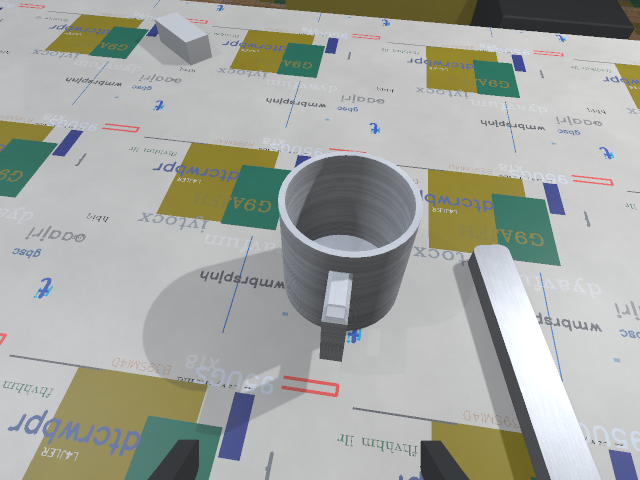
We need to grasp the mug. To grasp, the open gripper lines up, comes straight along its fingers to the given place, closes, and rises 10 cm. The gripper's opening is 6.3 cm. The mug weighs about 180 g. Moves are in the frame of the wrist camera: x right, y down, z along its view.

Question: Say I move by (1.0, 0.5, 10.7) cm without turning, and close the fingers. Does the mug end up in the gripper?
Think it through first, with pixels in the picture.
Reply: Open fingertips: (274, 364) and (393, 364)
Their height above the table: 2.0 cm
Way in: clear.
The fingers overlap it by 0.3 cm from their tips.
They only catch its edge, so the first finger pushes it aside.
Answer: No
